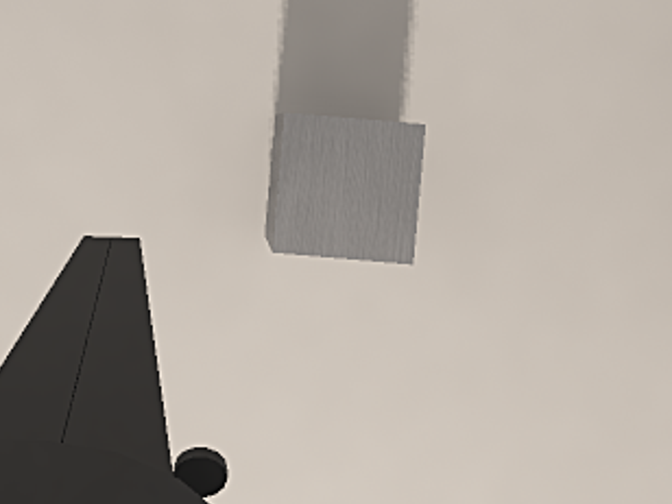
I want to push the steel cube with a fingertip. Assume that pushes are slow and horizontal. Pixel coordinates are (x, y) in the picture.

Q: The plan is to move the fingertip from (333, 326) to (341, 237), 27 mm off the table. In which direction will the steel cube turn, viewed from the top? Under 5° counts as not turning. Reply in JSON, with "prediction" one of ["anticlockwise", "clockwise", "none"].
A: {"prediction": "none"}

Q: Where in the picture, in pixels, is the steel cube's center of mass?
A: (339, 184)
